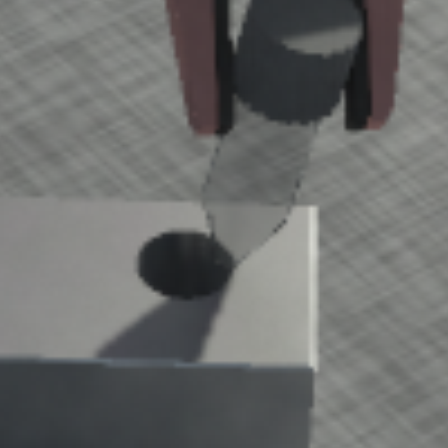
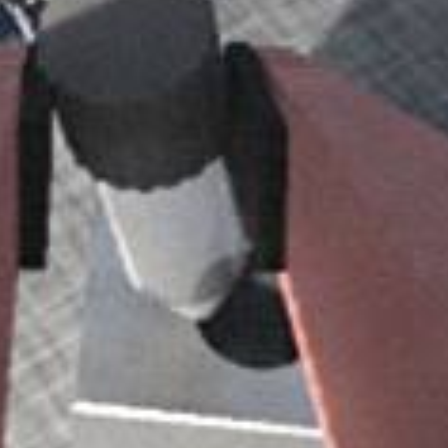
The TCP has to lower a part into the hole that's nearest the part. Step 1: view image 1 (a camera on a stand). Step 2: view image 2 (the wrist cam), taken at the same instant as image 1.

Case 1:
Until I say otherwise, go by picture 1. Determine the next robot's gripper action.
Swing the part's back end 11.1 degrees left, pivoting on its lower end. Move the part 5.8 mm left and 0.7 mm towards the camera. Then guide it straight in.

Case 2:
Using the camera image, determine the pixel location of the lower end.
[227, 260]

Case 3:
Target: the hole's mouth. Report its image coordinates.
[185, 264]

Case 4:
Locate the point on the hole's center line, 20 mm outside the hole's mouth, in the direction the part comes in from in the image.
[188, 157]

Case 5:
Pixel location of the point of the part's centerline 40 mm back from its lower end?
[296, 47]

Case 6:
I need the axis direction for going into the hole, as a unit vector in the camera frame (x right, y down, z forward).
[-0.05, 0.70, 0.72]

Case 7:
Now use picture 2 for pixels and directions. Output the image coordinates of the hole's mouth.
[257, 308]

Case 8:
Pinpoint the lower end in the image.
[200, 306]

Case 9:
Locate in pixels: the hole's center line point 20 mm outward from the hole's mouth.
[275, 202]

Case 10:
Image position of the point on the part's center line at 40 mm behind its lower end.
[135, 71]

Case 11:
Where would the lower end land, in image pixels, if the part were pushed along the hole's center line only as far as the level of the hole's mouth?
[200, 308]

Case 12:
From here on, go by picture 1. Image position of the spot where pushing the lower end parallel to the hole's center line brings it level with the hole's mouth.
[227, 262]

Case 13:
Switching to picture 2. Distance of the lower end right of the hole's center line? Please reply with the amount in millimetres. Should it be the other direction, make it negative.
-5.8

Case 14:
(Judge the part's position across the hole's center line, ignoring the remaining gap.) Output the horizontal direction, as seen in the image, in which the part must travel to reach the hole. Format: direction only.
right
